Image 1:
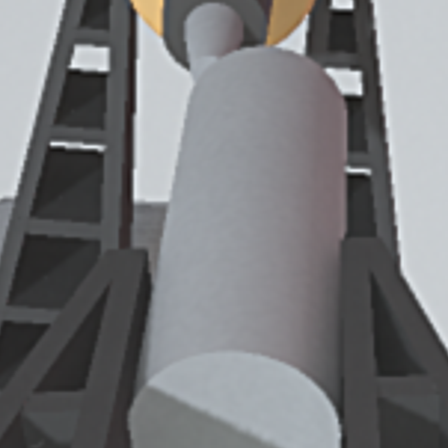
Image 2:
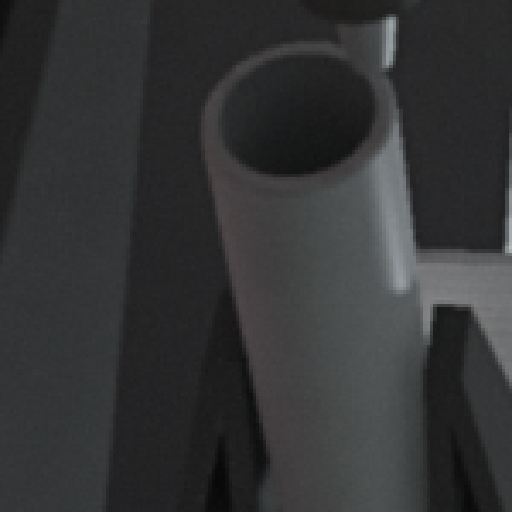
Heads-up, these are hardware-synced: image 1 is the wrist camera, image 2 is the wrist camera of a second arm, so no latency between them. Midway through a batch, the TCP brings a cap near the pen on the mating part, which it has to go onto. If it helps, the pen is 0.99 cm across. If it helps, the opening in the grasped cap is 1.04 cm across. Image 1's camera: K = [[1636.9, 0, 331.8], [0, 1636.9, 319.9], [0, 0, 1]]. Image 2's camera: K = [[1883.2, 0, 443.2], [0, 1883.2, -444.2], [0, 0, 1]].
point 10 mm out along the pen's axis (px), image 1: (201, 134)
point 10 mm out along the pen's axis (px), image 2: (381, 159)
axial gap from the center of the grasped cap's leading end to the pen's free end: 2.1 mm
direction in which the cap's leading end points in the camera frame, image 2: [-0.08, -0.84, -0.53]
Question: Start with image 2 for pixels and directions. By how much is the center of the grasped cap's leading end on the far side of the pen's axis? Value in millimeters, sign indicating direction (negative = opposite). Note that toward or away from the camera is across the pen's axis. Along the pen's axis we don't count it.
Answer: -1.9
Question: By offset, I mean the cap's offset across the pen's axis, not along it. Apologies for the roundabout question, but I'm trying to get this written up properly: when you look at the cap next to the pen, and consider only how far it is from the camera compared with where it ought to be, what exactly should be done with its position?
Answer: Move it farther from the camera
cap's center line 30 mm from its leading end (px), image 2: (345, 391)
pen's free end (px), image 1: (209, 72)
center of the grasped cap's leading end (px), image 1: (267, 117)
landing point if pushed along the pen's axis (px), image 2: (295, 90)
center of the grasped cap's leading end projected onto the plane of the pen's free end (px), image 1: (267, 105)
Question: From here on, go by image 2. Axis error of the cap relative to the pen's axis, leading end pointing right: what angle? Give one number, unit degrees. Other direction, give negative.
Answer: -1
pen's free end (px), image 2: (370, 57)
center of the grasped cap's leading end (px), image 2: (298, 112)
